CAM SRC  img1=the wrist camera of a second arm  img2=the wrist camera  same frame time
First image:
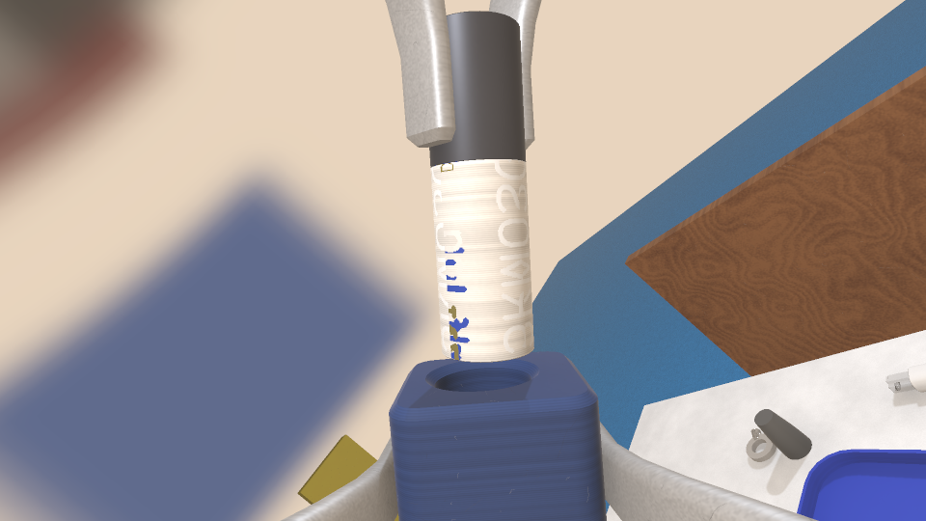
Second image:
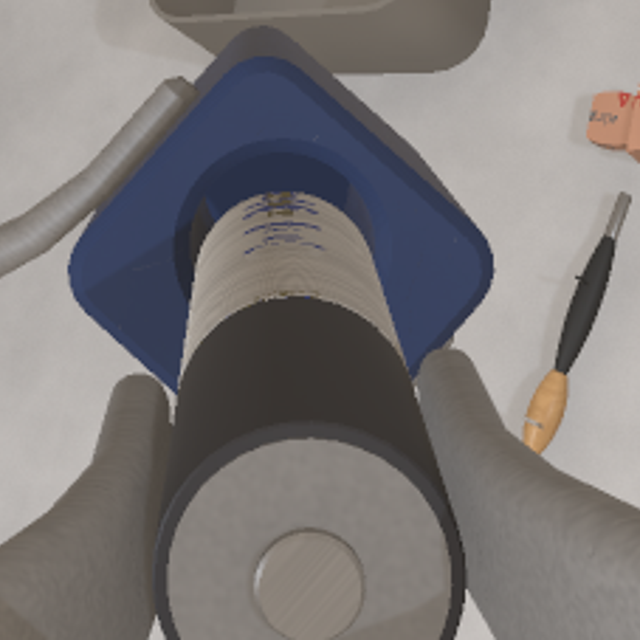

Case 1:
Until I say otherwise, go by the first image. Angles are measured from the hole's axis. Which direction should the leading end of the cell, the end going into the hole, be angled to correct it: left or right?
right

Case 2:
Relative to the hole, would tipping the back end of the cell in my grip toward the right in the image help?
No

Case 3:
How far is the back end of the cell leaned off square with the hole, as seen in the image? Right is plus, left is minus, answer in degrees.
2°

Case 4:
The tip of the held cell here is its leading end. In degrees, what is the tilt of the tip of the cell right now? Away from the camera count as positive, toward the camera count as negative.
+2°

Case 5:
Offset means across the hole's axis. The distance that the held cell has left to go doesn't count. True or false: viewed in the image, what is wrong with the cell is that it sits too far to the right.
True

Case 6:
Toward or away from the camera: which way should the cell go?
Away from the camera
